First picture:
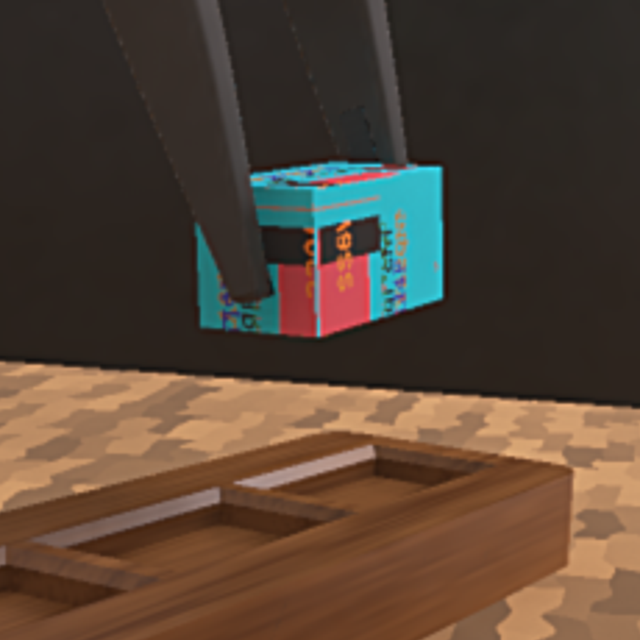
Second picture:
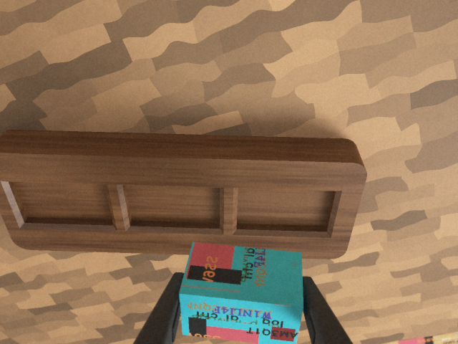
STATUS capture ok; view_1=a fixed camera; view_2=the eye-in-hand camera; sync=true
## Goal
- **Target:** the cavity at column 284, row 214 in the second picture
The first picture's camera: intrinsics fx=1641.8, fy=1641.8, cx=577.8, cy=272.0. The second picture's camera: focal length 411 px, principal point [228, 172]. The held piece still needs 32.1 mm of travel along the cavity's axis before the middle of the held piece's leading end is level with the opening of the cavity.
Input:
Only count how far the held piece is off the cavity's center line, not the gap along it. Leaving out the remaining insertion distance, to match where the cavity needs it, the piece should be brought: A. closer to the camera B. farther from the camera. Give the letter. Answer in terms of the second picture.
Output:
B
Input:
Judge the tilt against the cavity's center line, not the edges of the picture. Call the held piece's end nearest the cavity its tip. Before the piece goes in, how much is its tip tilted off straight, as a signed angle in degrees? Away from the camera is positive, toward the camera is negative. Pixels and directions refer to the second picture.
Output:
+2°
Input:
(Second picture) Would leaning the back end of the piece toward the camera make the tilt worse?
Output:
Yes
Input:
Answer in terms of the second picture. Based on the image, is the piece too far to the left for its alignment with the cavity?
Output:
Yes
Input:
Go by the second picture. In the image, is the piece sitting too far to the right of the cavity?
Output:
No
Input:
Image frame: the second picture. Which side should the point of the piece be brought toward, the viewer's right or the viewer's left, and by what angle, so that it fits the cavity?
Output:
The viewer's left, 5°
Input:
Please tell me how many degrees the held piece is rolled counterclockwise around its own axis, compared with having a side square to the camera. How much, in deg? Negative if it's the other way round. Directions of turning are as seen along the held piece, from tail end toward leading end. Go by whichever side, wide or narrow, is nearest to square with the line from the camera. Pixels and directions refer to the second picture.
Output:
2
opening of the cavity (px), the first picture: [372, 473]
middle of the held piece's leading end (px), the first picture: [327, 311]
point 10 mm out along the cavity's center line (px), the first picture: [375, 421]
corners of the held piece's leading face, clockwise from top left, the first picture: [200, 326], [336, 289], [443, 298], [317, 337]
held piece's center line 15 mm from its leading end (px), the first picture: [325, 227]
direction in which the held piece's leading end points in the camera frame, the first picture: [0.00, 0.99, 0.16]
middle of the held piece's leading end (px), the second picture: [245, 268]
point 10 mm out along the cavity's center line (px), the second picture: [286, 229]
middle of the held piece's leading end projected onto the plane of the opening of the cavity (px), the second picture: [245, 212]
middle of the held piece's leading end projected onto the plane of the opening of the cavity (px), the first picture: [318, 489]
